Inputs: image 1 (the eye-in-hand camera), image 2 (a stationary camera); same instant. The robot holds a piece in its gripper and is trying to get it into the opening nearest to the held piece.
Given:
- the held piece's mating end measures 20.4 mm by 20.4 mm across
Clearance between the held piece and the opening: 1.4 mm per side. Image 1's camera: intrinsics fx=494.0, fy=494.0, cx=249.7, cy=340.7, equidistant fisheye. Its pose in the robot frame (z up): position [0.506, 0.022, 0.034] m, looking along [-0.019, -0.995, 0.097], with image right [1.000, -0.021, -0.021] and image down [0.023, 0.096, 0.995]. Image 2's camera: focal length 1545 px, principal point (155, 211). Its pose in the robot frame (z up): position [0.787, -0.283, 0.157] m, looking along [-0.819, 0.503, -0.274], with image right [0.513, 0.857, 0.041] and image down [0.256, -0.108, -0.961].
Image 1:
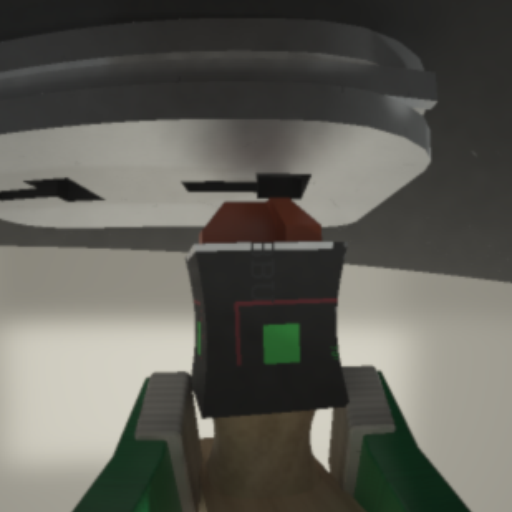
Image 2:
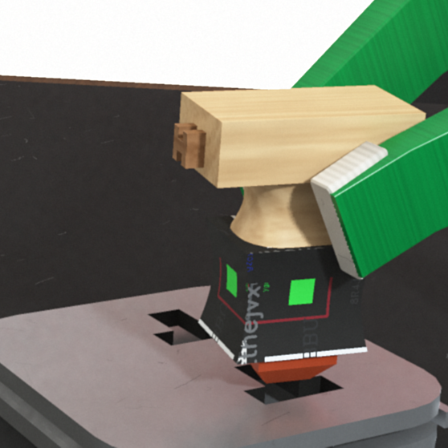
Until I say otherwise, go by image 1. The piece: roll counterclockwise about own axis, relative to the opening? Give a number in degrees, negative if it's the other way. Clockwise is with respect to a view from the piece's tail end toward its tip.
-11
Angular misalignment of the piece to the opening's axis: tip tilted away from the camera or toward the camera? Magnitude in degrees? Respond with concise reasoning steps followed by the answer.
Tip at (252, 203)
50 mm back along its center line: (261, 457)
If it were straight, that would be at (247, 458)
The difference has a component of 1.1 px away from the camera
At about 1.62 px/mm, that's 1.1 / 1.62 = 0.7 mm
Its tail end leans asin(0.7 / 50) = 1° that way, so its tip points toward the camera
Final answer: Toward, 1°
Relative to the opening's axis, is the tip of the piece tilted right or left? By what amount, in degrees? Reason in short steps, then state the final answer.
Tip at (252, 203)
50 mm back along its center line: (261, 457)
If it were straight, that would be at (247, 458)
The difference has a component of 13.7 px right
At about 5.0 px/mm, that's 13.7 / 5.0 = 2.7 mm
Its tail end leans asin(2.7 / 50) = 3° that way, so its tip points left
Final answer: Left, 3°
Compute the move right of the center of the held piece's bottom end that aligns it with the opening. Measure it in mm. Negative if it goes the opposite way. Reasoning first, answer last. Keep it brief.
Tip at (252, 203), opening at (244, 187)
Gap along the axis ≈ 3.0 mm
Pushed straight in, it lands at (253, 188)
Its miss has a component of 8.2 px right
Scale that way ≈ 5.25 px/mm
Offset = 8.2 / 5.25 = 1.6 mm
Final answer: -1.6
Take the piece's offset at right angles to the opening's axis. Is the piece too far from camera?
Yes
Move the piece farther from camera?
No
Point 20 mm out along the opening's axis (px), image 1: (242, 291)
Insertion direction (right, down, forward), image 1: [0.02, -1.00, -0.10]
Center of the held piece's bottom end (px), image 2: (278, 371)
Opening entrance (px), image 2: (277, 379)
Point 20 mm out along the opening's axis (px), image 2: (282, 302)
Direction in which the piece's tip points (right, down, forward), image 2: [-0.06, 0.94, 0.33]
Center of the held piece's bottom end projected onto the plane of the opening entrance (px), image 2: (277, 382)
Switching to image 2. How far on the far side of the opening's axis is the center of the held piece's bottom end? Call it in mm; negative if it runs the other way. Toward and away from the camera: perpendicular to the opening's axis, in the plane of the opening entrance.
-1.8
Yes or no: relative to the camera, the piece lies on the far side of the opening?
No
